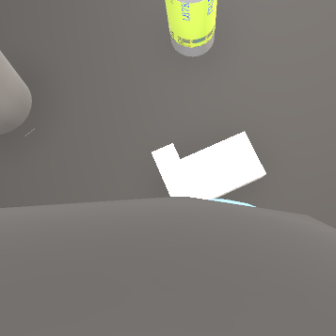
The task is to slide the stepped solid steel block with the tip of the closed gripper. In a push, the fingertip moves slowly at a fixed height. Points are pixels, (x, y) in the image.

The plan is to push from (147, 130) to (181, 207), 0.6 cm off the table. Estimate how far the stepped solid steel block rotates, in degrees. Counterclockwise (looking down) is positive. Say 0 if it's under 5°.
50
